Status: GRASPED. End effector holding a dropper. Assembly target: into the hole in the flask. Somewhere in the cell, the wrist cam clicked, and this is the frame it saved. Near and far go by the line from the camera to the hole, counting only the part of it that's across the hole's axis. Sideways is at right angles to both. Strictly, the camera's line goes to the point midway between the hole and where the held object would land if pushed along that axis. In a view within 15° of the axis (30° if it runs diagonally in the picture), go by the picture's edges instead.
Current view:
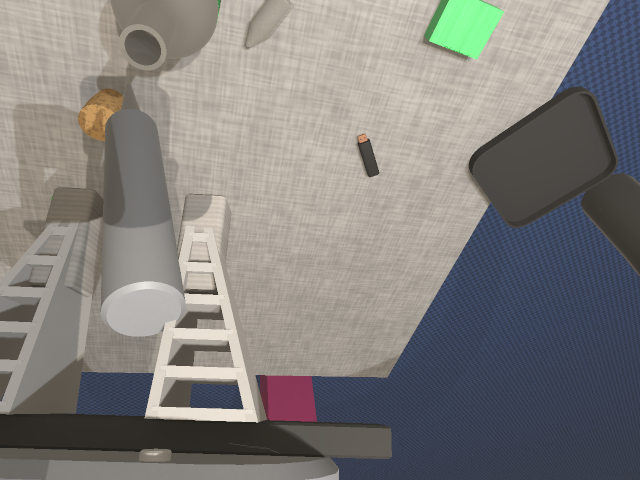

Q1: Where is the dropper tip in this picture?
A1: [128, 86]

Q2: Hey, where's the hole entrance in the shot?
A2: [143, 48]

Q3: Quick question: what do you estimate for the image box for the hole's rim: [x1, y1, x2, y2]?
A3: [124, 29, 160, 65]

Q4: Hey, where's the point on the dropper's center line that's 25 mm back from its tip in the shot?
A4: [130, 114]

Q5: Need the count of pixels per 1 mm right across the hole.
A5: 2.7

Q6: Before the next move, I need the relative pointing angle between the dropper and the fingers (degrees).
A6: 34

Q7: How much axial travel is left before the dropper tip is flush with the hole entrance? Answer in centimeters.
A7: 3.3 cm

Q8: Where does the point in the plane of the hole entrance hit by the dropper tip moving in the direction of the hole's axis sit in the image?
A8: [143, 55]

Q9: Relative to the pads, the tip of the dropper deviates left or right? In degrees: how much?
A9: 20° left

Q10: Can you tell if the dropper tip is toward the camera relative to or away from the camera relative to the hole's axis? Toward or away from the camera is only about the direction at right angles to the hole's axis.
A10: Away

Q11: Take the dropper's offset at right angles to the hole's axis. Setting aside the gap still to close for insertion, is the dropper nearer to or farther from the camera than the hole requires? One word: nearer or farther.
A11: farther

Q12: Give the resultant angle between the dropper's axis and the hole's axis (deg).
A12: 12
